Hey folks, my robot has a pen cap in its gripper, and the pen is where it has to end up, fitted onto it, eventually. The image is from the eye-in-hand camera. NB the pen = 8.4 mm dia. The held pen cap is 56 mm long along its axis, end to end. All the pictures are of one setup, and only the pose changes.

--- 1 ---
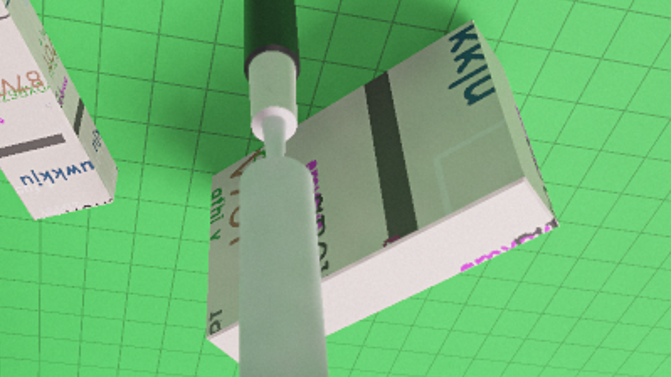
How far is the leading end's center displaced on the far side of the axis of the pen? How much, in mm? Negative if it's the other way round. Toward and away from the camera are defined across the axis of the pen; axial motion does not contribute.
0.0

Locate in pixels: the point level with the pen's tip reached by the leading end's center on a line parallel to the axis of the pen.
(275, 166)

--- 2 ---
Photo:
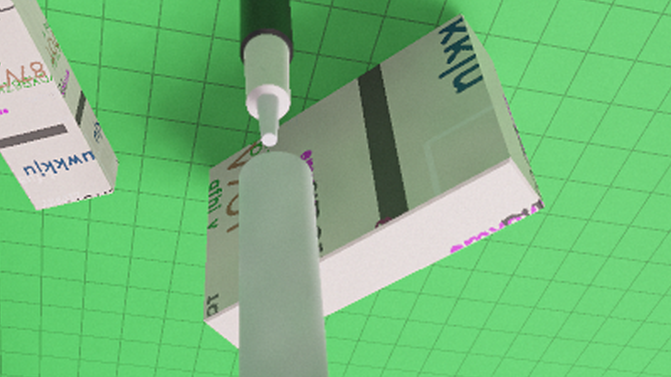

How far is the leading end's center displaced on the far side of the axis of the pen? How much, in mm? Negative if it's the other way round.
-1.6

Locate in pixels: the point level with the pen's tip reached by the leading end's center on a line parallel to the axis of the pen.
(273, 131)

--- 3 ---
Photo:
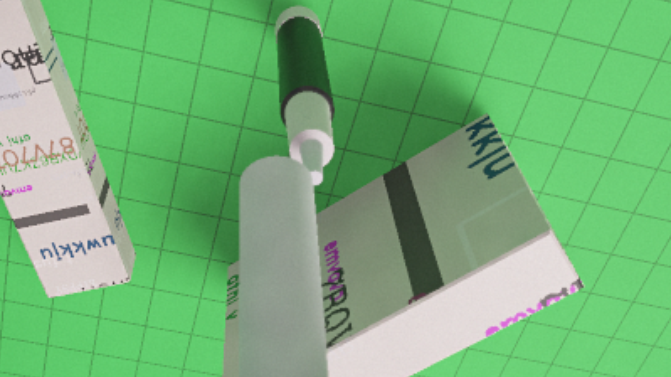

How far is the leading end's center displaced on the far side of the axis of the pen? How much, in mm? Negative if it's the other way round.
-2.1

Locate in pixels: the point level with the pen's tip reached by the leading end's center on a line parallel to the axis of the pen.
(275, 169)

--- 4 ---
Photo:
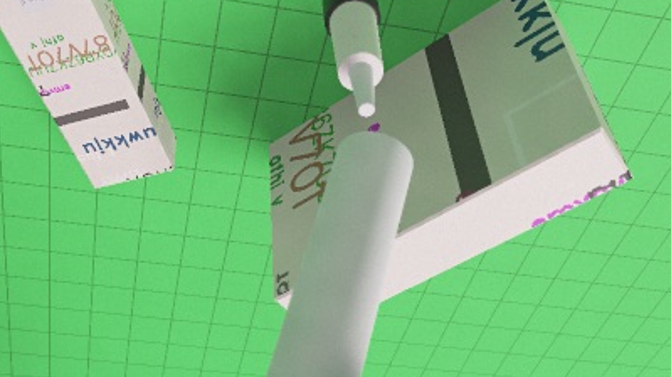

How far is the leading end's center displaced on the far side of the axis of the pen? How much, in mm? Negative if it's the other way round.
-1.3

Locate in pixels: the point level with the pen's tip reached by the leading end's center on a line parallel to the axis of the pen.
(366, 103)

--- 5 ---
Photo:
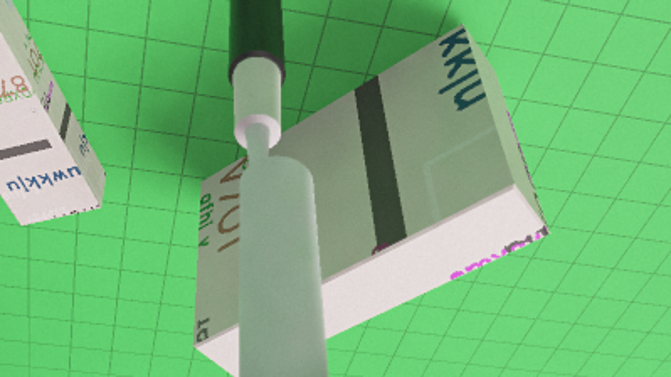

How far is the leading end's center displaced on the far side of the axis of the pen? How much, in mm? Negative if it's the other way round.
0.8

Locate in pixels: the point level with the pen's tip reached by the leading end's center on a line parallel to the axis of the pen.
(276, 178)

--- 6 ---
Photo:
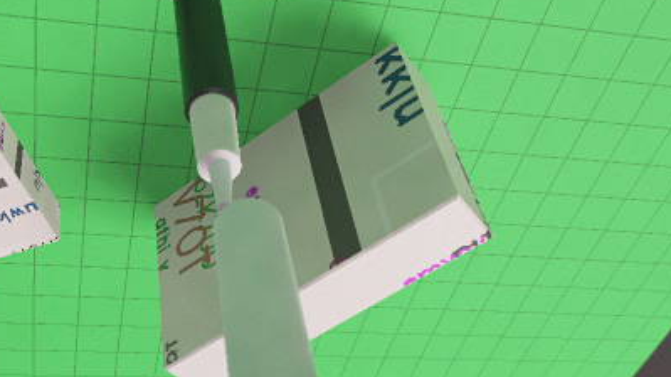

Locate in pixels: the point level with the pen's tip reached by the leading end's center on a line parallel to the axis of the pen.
(244, 206)

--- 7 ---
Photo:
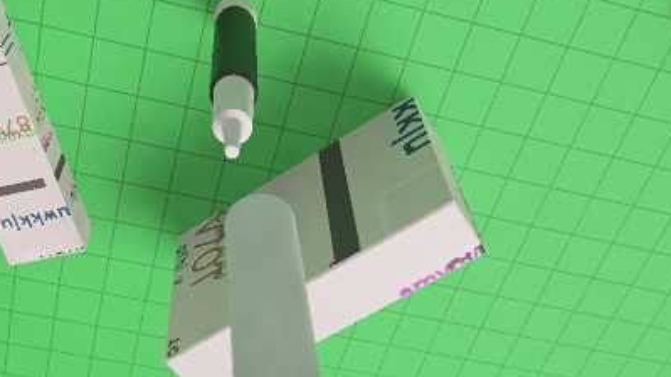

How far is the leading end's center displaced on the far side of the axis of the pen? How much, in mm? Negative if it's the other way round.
0.6

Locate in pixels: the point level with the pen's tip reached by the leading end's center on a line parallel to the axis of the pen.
(258, 155)
